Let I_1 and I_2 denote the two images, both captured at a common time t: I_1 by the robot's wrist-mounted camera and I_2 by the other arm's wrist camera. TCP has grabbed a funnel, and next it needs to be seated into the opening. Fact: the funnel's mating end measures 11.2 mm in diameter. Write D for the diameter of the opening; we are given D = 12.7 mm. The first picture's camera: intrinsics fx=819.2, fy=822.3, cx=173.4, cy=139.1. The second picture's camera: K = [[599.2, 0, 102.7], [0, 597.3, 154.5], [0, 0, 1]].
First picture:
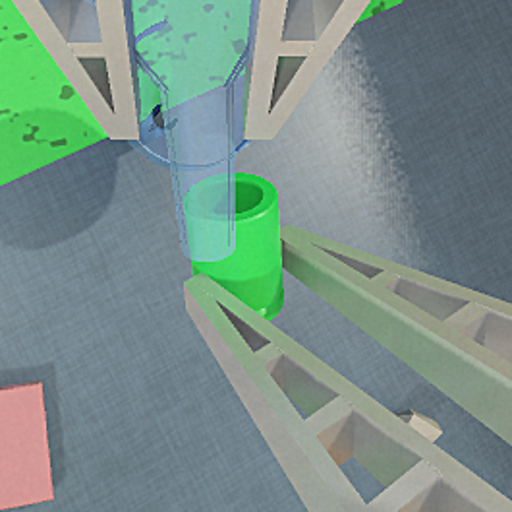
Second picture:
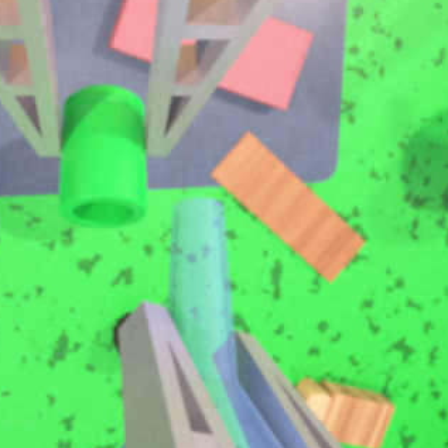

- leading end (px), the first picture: [208, 246]
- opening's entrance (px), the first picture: [230, 195]
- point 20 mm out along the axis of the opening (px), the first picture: [221, 102]
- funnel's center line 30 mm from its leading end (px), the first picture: [196, 77]
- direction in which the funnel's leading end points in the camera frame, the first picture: [0.08, 0.90, 0.44]
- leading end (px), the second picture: [197, 207]
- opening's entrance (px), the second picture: [102, 213]
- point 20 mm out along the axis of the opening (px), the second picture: [102, 312]
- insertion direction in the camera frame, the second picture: [0.00, -0.89, 0.46]
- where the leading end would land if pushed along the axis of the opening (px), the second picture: [195, 182]
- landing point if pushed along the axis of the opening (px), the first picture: [210, 270]

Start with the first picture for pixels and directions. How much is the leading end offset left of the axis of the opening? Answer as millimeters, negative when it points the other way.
4.8

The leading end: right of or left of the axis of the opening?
left

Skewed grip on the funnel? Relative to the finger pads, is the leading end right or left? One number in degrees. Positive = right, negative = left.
4

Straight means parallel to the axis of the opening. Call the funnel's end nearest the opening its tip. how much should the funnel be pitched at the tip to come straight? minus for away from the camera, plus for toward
-2°

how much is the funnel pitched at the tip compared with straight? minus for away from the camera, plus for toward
+2°

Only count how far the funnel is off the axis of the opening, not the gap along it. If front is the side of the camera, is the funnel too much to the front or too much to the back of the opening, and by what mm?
Too much to the front, 22.5 mm.
